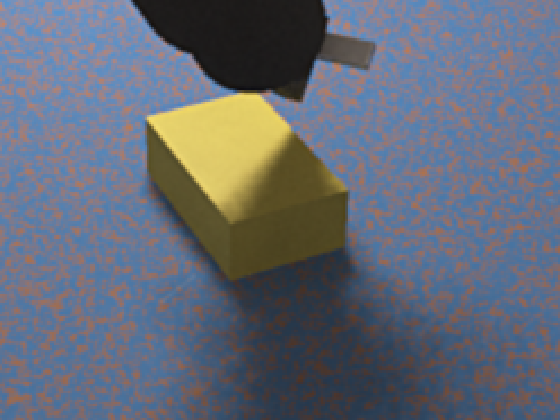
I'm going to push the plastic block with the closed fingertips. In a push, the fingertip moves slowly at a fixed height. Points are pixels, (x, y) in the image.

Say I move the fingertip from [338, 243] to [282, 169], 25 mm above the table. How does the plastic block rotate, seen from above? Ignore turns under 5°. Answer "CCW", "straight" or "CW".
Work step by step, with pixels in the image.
In the image, it goes mostly up.
The center of mass is at [243, 180]. Projected to the push's height, it's at [243, 160].
The push's line passes right of the center of mass.
Pushing up, right of the center of mass, turns it counterclockwise.
Answer: CCW
